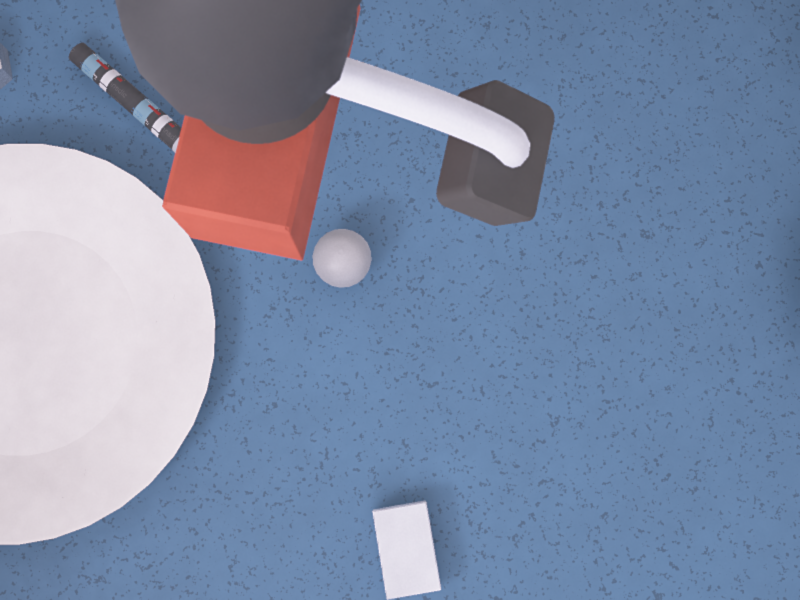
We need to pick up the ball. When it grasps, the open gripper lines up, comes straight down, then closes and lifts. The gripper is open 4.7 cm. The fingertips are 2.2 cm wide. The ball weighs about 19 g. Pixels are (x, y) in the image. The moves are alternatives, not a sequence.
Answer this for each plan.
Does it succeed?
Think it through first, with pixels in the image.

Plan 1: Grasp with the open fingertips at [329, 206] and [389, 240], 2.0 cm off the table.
Way in: clear.
The fingers overlap it by 1.1 cm from their tips.
They meet a corner or a slope.
That's too steep for friction to hold.
Answer: No

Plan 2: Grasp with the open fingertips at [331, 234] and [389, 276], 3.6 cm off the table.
Way in: clear.
The fingers overlap it by 0.4 cm from their tips.
They meet a corner or a slope.
That's too steep for friction to hold.
Answer: No

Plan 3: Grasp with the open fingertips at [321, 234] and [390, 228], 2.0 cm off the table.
Way in: a finger hits the ball at [320, 246].
Answer: No

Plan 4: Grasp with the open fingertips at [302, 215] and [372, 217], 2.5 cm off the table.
Way in: clear.
The fingers overlap it by 0.6 cm from their tips.
They only catch its edge, so the first finger pushes it aside.
Answer: No

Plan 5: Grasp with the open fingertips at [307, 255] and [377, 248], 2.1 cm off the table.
Way in: clear.
The fingers overlap it by 1.9 cm from their tips.
Width at the pads: 3.8 cm
Once gripped, the pads press on it about 10° from head-on.
Weight: about 19 g
Center of mass: [342, 258], 0.4 cm horizontally from the middle of where it's gripped
The pads can hold that.
Answer: Yes
